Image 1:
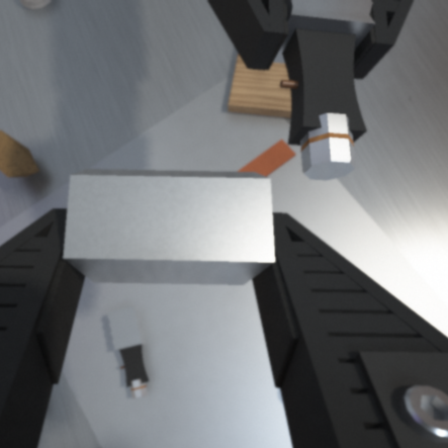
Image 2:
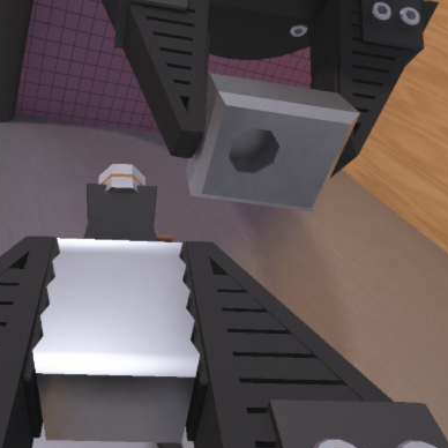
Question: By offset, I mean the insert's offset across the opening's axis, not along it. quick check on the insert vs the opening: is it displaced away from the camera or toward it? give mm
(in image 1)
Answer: away from the camera, 15.5 mm
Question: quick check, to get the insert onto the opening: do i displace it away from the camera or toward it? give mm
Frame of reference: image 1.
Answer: toward the camera, 15.5 mm
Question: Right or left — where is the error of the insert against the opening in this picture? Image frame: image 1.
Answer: Right
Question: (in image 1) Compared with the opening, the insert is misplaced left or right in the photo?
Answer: Right
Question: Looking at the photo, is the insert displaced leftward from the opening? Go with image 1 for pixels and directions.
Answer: No
